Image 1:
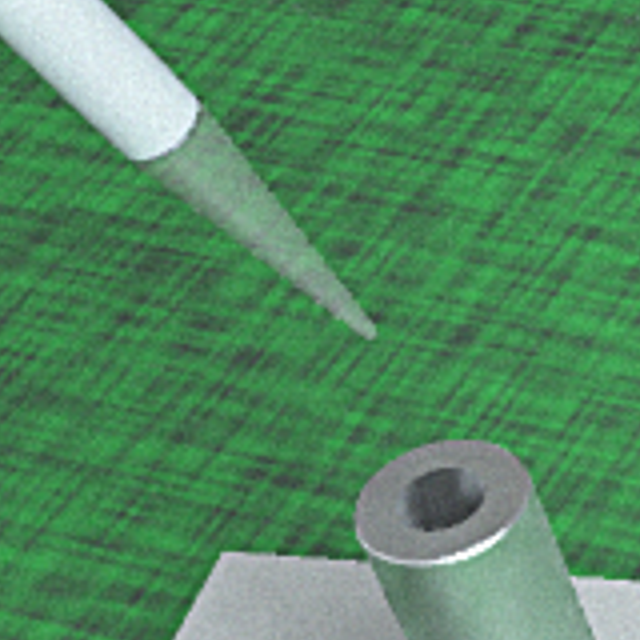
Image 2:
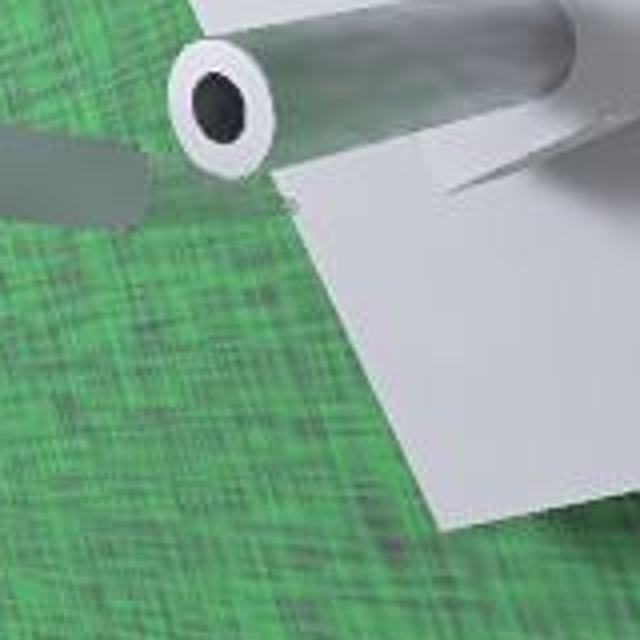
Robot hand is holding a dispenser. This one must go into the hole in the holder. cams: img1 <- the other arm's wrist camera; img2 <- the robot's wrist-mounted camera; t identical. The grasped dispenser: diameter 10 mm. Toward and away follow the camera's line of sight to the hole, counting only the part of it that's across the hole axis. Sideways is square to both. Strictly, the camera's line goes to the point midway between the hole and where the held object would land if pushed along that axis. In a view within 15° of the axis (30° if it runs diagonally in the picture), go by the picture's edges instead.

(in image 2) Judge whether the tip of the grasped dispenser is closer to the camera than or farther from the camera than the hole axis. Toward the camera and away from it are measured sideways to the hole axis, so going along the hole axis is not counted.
Closer
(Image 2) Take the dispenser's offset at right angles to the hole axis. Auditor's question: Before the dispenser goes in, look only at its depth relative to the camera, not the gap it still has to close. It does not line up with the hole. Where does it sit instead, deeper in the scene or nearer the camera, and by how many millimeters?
Nearer the camera, 16 mm
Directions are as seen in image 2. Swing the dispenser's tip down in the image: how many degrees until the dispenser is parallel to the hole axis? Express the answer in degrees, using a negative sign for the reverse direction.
-13
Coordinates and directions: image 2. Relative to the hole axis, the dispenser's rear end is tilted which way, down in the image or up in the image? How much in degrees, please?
13° up
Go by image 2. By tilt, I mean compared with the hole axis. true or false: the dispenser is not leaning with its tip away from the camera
false
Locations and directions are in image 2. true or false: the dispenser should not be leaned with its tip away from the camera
true
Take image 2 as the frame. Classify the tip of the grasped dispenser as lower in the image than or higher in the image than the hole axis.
Lower
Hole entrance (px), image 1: (440, 498)
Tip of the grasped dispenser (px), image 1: (370, 334)
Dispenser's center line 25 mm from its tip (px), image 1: (229, 194)
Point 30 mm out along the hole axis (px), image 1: (352, 300)
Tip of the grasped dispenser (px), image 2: (292, 208)
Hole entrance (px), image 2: (218, 108)
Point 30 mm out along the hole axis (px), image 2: (60, 144)
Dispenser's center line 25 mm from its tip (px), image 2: (176, 193)
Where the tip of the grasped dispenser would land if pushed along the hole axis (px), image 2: (336, 195)
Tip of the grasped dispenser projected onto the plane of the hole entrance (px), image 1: (394, 388)
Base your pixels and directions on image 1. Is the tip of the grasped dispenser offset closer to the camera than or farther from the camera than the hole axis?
Farther
